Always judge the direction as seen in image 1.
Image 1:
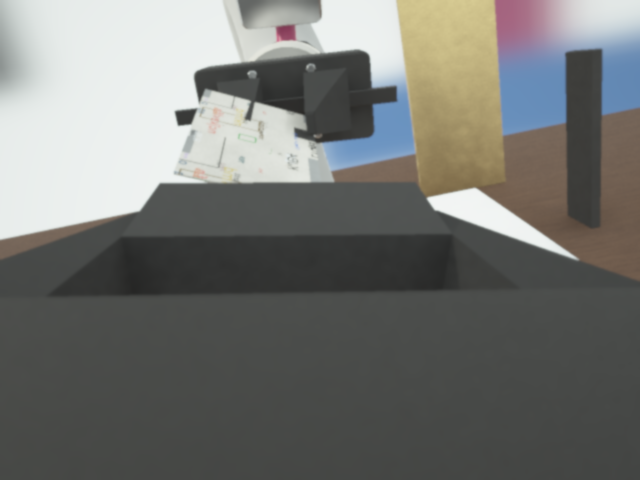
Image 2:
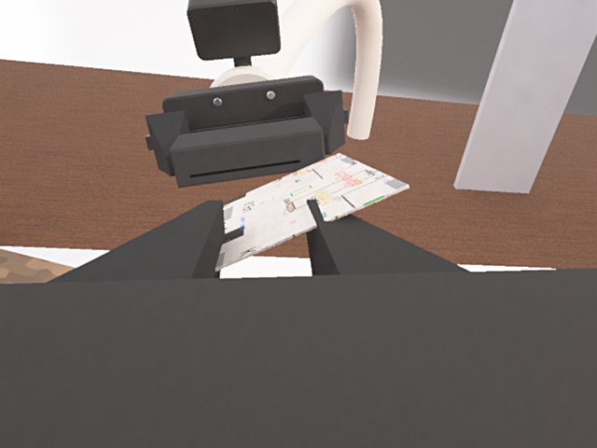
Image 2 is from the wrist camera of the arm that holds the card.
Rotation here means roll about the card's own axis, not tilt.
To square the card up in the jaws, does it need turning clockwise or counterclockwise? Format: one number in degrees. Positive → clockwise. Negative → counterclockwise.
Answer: -23
